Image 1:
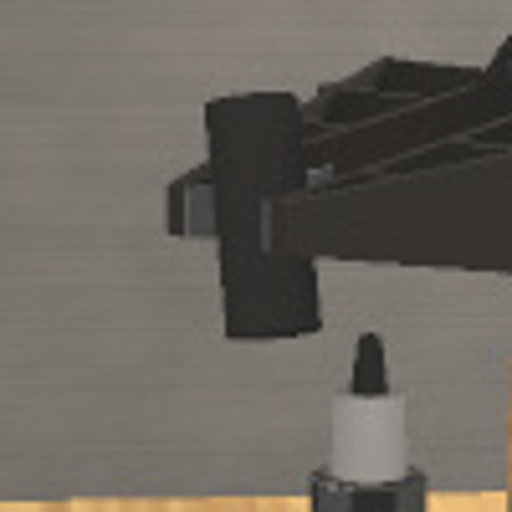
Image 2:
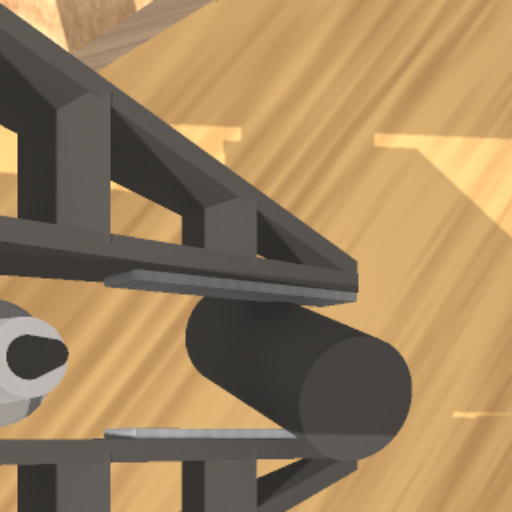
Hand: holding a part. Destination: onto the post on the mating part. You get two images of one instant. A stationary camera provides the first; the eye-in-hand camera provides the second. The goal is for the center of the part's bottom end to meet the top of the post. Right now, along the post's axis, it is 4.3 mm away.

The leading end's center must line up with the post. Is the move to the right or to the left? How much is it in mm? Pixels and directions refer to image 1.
14.8 mm right
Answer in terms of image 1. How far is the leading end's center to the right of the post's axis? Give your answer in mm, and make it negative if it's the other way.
-14.8
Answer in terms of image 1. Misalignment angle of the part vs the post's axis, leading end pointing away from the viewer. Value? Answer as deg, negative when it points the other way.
-17
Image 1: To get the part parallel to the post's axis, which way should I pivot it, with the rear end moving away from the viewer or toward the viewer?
Toward
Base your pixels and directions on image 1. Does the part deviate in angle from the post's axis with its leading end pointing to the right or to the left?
Right
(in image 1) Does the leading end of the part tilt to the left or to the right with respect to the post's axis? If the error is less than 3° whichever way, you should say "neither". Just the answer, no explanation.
Right
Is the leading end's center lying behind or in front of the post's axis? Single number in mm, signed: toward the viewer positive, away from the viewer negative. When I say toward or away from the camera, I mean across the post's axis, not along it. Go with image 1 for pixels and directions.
19.7
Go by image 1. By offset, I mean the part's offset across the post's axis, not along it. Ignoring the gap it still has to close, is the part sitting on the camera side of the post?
Yes
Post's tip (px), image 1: (369, 336)
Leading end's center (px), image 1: (274, 334)
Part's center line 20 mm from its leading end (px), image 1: (261, 204)
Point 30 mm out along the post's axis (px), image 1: (371, 149)
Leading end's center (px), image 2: (233, 334)
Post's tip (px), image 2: (54, 353)
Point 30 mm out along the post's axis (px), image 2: (166, 336)
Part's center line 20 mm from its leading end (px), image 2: (295, 367)
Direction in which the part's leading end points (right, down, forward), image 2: [-0.50, -0.28, 0.82]
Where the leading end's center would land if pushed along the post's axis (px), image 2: (218, 336)
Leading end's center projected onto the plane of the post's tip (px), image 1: (274, 362)
